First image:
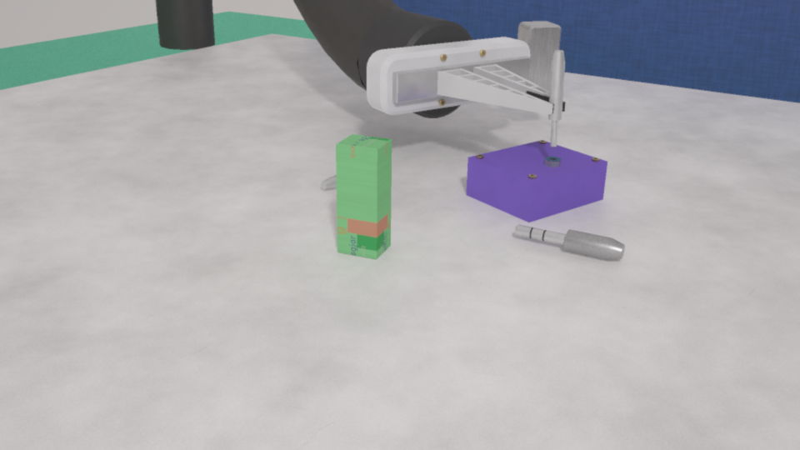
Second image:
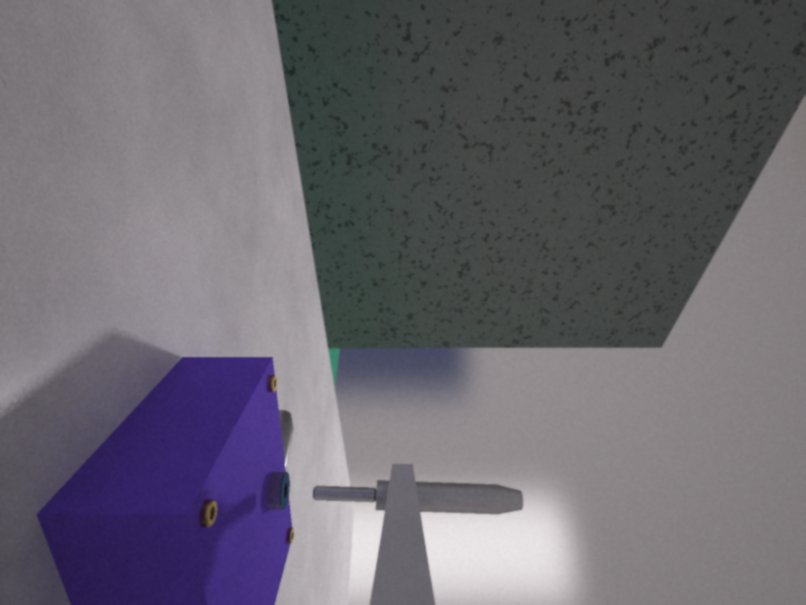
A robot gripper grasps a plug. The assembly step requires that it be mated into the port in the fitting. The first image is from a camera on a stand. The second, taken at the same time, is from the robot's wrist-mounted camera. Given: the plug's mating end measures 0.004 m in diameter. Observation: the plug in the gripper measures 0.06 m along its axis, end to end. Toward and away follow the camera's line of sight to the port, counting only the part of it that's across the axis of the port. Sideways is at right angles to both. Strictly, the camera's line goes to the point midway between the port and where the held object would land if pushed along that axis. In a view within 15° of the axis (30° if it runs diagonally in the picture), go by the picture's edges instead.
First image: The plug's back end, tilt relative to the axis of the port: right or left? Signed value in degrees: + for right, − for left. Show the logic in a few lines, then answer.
Tip at (553, 146)
50 mm back along its center line: (558, 67)
If it were straight, that would be at (560, 66)
The difference has a component of 2.7 px left
At about 1.7 px/mm, that's 2.7 / 1.7 = 1.6 mm
Its back end leans asin(1.6 / 50) = 2° that way, so its tip points right
So: -2

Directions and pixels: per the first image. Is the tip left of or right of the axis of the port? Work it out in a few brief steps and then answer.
Tip at (553, 146), port at (553, 158)
Gap along the axis ≈ 8.0 mm
Pushed straight in, it lands at (552, 158)
Its miss has a component of 1.0 px left
Scale that way ≈ 1.62 px/mm
Offset = 1.0 / 1.62 = 0.6 mm
So: Left

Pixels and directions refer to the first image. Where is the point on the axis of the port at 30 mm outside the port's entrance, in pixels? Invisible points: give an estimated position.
(557, 112)

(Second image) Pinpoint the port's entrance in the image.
(285, 490)

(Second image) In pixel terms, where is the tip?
(313, 492)

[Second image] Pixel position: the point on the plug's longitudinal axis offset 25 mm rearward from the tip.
(400, 495)

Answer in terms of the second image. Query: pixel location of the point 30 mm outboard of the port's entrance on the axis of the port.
(390, 490)

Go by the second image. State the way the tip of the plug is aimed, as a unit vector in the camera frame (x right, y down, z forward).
[-1.00, -0.04, -0.01]

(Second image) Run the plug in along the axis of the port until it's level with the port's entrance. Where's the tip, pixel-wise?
(285, 492)
